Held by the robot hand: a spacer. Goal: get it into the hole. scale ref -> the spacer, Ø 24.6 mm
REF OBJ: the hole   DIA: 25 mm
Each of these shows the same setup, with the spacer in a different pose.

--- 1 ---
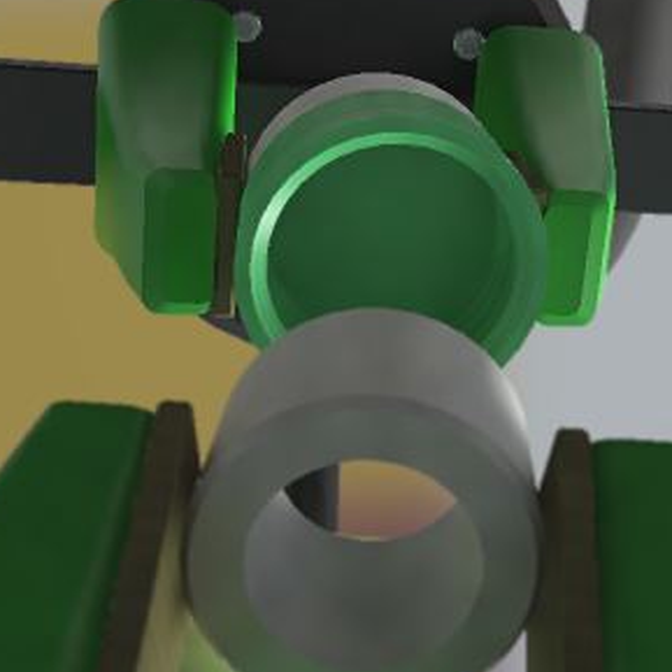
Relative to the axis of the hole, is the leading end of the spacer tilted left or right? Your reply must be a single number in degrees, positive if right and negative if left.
+6.7
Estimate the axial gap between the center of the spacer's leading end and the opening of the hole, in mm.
23.7

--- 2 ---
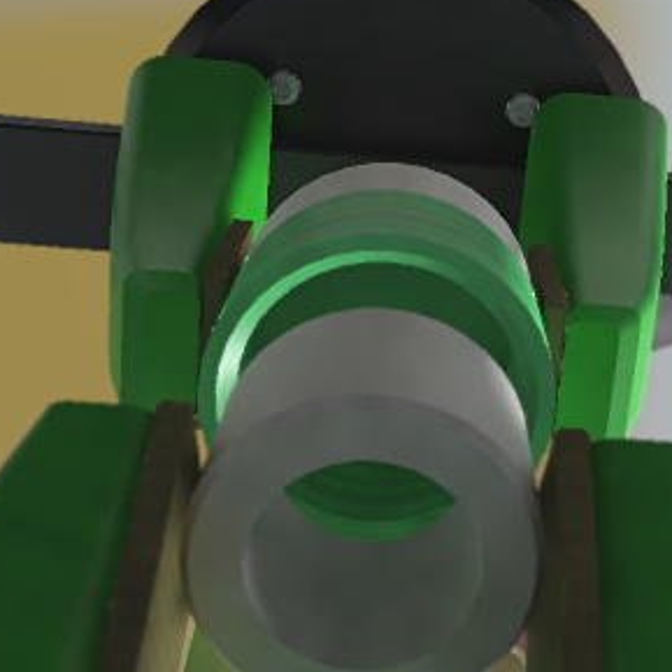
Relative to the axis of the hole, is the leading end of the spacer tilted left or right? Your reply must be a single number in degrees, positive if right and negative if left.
0.0
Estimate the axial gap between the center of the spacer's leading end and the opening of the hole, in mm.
8.8

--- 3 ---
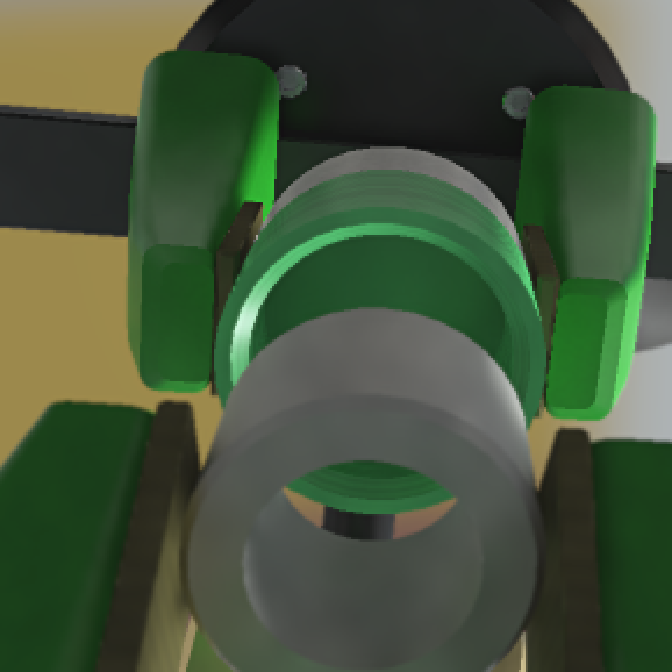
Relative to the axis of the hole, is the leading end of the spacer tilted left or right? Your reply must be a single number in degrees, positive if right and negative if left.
-0.1
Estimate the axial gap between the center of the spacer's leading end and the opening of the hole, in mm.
16.8

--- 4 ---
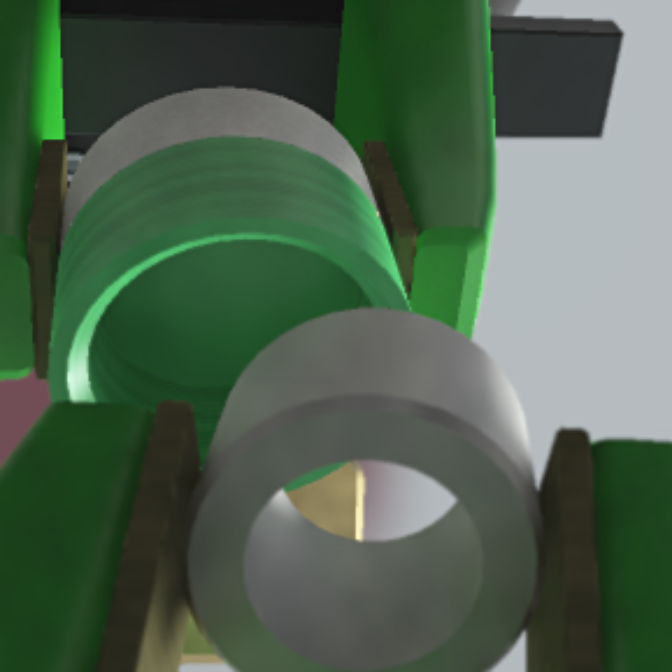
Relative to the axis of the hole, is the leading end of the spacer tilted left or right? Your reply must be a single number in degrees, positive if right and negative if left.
+10.0
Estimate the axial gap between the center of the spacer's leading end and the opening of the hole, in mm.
12.0

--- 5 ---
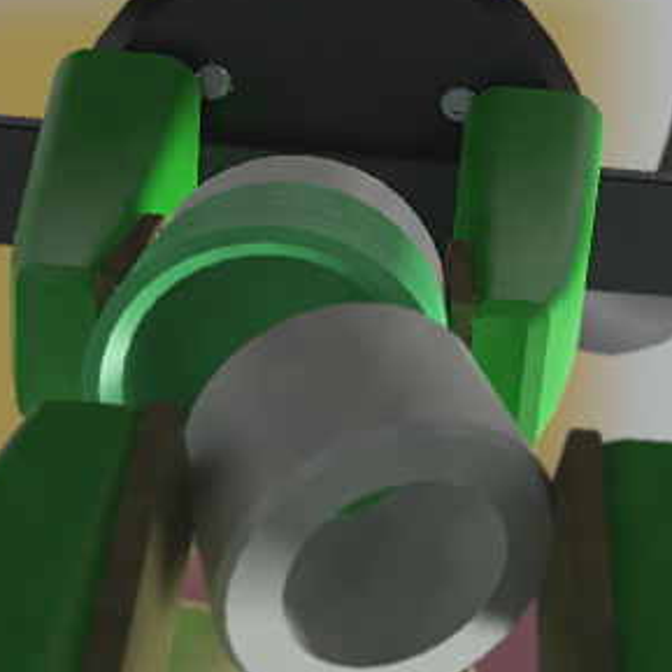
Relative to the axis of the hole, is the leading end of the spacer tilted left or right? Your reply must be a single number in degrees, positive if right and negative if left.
-20.1
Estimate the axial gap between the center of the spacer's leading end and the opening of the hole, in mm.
7.2
